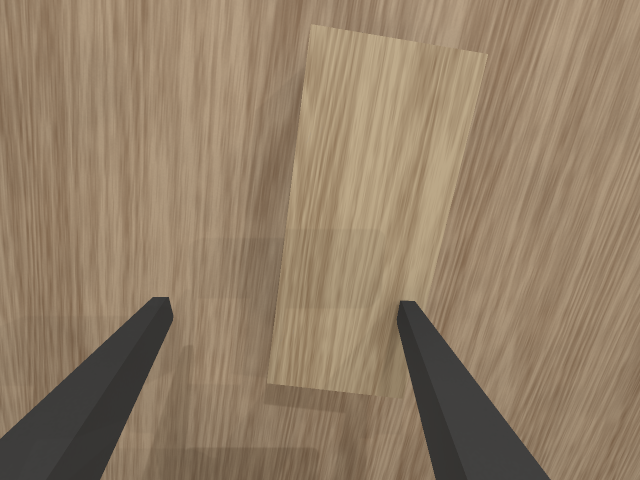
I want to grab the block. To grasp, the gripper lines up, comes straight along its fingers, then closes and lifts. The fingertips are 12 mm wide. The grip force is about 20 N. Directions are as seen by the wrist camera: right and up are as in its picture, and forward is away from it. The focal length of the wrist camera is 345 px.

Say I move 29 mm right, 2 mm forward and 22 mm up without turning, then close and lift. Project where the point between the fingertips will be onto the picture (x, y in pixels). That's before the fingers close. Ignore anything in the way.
[361, 251]

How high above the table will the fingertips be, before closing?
40 mm

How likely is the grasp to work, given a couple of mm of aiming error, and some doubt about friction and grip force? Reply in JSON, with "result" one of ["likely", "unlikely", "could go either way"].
{"result": "likely"}
